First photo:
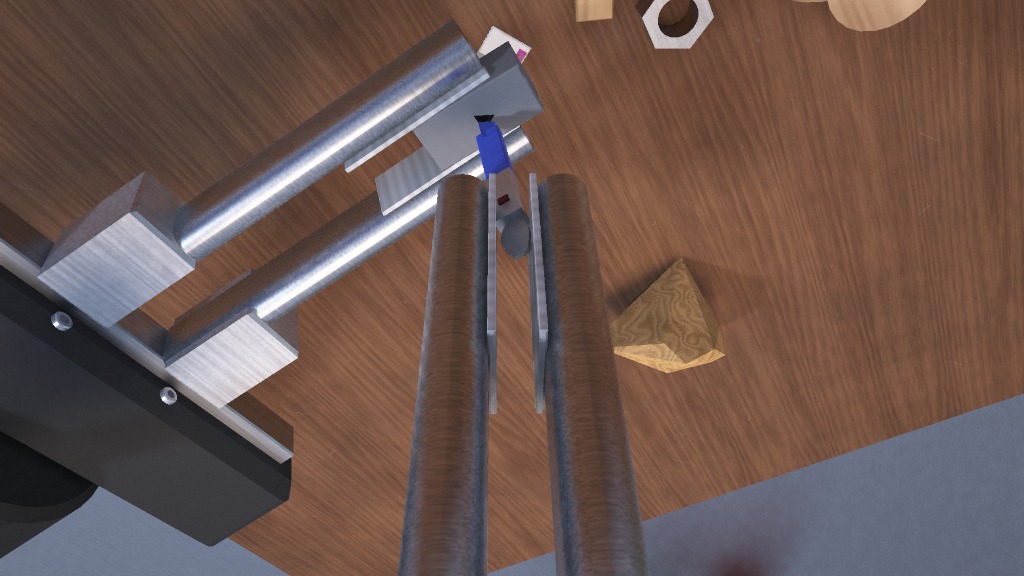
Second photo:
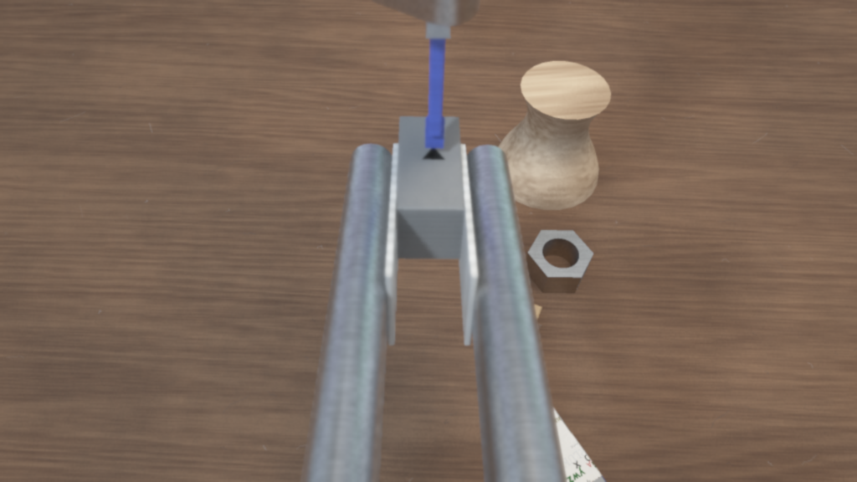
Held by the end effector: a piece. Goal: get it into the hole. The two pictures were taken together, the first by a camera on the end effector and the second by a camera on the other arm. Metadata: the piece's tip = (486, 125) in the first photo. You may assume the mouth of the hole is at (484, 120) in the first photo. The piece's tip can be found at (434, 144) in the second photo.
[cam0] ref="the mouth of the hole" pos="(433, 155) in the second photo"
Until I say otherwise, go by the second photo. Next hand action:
It's lined up and straight, so guide it straight in.
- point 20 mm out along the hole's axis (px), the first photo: (494, 160)
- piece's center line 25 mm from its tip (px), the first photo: (500, 177)
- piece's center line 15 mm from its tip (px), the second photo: (436, 84)
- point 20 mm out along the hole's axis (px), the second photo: (436, 75)
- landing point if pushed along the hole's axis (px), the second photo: (433, 154)
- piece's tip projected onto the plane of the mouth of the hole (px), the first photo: (484, 120)
